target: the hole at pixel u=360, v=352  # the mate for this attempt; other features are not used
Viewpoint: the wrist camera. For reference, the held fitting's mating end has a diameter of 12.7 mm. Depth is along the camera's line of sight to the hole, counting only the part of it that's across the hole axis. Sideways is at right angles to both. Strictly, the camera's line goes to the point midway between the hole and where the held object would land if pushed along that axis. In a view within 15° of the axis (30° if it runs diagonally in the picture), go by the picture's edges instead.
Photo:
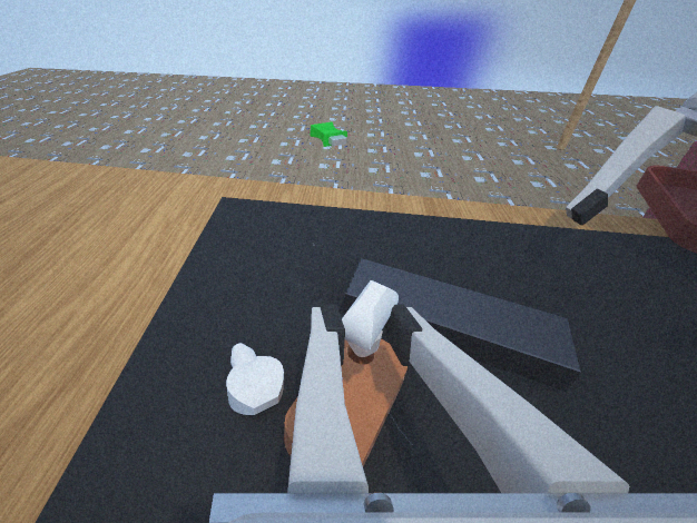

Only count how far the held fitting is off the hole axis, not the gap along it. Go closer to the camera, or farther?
Farther.

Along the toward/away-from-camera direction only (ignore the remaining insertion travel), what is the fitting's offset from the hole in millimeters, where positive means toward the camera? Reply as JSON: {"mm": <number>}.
{"mm": 15.2}
